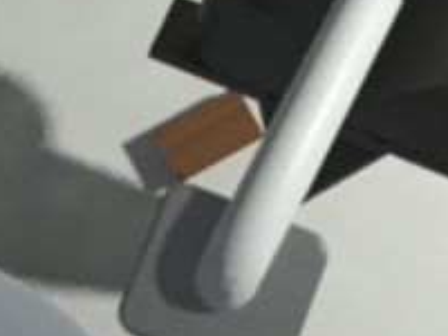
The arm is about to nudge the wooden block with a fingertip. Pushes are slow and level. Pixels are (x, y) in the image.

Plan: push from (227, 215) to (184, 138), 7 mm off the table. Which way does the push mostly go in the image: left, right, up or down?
up

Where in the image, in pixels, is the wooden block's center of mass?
(208, 134)

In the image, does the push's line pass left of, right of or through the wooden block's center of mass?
Left of it

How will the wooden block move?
It slides, and turns clockwise by about 50° (seen from above).
